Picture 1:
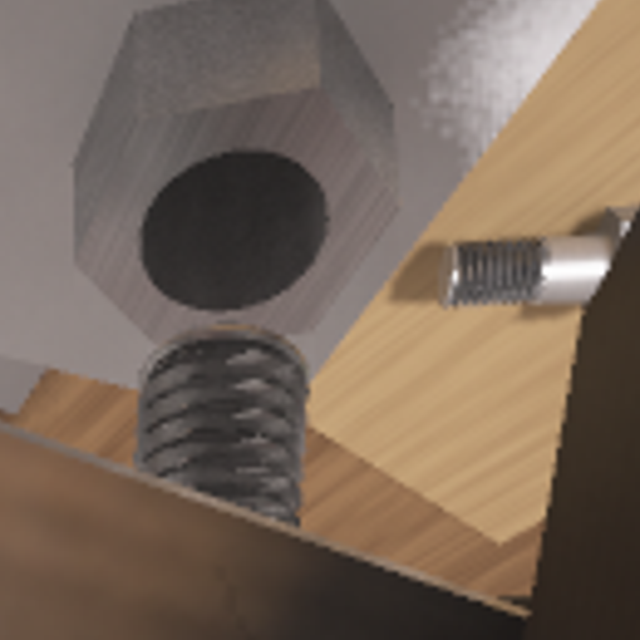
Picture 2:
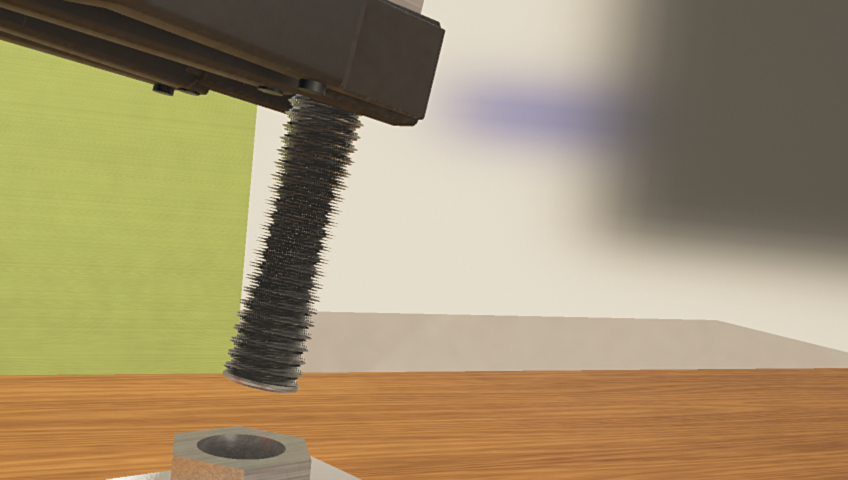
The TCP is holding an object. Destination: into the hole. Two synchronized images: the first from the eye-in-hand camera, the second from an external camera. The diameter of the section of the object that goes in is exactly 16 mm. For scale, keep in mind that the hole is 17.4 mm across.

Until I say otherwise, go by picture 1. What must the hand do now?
Tilt the object's rear end 6° right and 8° toward the camera, pivoting on its leading end. Shift the object 1 mm right and 3 mm toward the camera. Then slide it straight in.
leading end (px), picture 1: (224, 374)
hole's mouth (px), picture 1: (232, 236)
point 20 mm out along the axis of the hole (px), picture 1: (240, 421)
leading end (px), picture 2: (259, 383)
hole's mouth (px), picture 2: (241, 446)
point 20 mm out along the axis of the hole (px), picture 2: (250, 346)
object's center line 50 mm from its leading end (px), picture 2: (319, 139)
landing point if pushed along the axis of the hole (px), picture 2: (254, 443)
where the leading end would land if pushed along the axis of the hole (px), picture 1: (220, 266)
